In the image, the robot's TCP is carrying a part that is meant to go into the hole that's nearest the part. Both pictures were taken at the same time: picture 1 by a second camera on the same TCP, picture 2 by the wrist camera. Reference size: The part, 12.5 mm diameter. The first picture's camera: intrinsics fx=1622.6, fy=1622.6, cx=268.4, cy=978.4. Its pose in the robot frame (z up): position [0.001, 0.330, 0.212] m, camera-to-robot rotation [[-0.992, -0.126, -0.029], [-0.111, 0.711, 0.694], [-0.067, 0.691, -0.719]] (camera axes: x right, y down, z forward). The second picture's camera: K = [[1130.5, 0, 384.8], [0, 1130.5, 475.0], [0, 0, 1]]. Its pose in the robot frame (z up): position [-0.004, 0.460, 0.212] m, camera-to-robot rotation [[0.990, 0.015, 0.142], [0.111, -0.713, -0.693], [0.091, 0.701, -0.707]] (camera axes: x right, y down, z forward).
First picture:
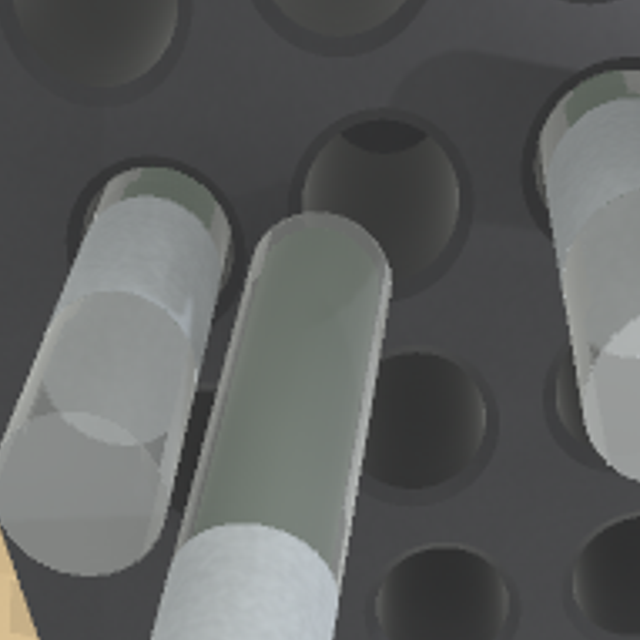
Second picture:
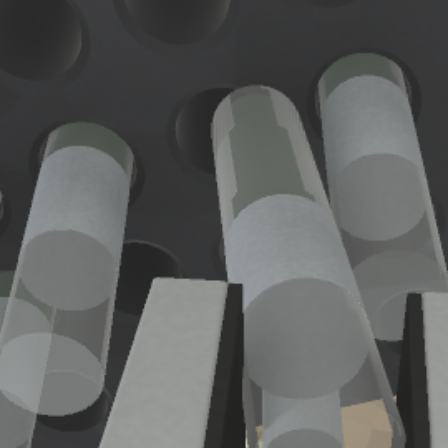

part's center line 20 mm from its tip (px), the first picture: (292, 411)
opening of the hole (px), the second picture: (224, 137)

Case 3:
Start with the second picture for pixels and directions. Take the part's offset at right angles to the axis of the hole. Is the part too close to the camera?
Yes.

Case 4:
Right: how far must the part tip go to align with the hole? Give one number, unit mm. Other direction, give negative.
-4.5

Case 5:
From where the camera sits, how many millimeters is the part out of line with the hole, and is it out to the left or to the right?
4.5 mm, to the right
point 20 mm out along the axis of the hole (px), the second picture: (222, 212)
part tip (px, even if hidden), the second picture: (256, 129)
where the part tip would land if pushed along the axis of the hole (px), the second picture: (256, 111)
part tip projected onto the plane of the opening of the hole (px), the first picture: (324, 252)

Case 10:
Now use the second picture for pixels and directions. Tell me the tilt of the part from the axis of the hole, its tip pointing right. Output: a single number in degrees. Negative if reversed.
-3

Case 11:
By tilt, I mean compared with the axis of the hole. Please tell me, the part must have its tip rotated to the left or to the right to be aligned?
To the right.
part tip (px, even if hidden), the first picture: (321, 275)
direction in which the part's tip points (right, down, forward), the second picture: [-0.16, -0.56, 0.81]

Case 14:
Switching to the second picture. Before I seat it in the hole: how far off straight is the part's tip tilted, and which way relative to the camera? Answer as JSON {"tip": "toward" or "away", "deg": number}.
{"tip": "away", "deg": 11}
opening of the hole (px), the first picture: (380, 209)
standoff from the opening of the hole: 5.3 mm
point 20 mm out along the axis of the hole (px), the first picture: (376, 297)
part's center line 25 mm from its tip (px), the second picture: (270, 193)
